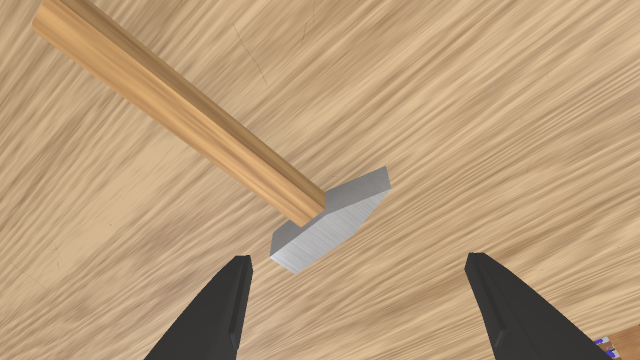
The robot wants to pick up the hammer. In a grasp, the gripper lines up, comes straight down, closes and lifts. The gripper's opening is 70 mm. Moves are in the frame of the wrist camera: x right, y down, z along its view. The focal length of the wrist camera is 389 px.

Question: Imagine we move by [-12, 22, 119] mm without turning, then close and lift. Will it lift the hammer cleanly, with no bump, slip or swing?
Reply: No.

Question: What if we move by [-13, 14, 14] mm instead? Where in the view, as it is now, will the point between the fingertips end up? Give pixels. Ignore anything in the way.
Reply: [320, 291]

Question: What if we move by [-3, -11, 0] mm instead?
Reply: [348, 228]

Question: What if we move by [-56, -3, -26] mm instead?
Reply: [153, 272]

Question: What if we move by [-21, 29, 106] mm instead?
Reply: [305, 272]

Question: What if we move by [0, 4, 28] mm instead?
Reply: [351, 255]

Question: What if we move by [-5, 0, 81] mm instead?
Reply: [333, 229]

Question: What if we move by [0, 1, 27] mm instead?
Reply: [351, 248]
